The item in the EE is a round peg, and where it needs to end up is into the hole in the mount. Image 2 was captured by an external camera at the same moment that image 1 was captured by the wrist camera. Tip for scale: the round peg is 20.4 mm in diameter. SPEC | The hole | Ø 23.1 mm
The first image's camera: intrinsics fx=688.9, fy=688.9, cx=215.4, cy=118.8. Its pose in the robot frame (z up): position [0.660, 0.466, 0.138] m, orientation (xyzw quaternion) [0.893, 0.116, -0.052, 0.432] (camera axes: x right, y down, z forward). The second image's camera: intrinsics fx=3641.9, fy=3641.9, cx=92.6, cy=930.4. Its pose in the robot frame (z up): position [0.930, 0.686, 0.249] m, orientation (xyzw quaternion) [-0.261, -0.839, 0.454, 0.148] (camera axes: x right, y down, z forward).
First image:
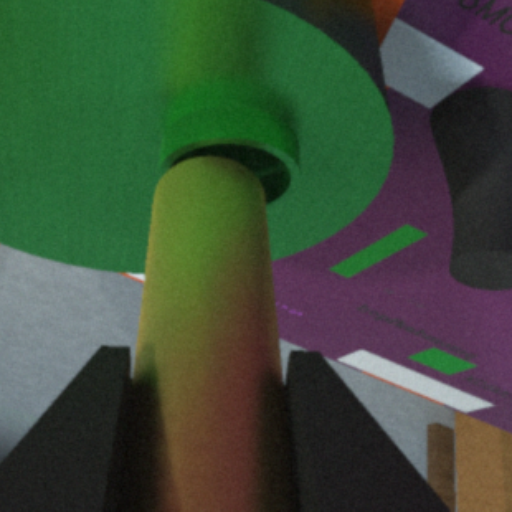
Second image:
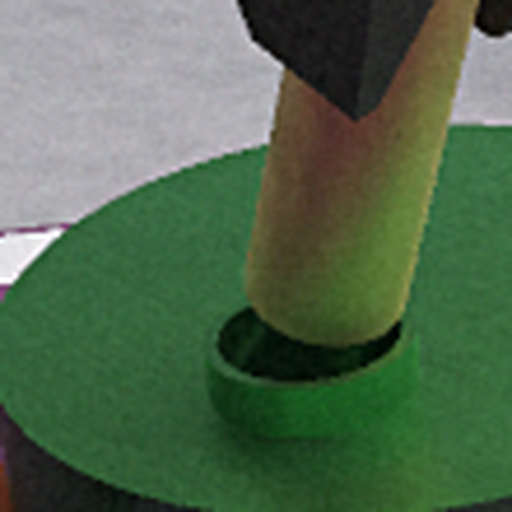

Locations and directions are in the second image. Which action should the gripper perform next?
Swing the round peg's tail end 12.9° to the left and 16.1° further from the camera, pivoting on its tip. Move the round peg 0.20 cm to the left and 0.31 cm nearer to the camera. Then push it straight in.
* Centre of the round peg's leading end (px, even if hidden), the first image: [209, 195]
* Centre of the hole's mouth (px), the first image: [229, 179]
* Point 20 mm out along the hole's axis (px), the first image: [227, 279]
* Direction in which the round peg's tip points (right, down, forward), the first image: [0.00, -0.53, 0.85]
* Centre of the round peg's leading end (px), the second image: [322, 298]
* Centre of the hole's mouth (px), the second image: [309, 334]
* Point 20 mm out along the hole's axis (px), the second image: [294, 188]
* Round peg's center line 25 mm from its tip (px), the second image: [354, 146]
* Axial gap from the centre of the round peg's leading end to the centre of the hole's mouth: 0.30 cm
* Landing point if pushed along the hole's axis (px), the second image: [324, 320]
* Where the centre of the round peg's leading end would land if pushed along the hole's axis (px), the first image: [210, 181]
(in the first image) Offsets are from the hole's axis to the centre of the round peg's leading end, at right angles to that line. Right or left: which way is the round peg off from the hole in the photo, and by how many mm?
Left, 3.6 mm
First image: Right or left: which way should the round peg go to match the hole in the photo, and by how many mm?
Right, 3.6 mm
